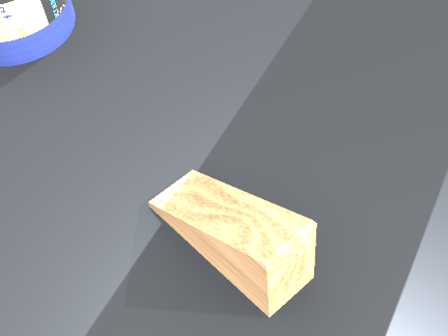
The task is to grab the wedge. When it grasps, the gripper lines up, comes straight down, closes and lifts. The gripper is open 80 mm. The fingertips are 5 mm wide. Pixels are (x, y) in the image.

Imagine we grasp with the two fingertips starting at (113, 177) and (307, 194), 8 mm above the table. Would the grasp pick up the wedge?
No
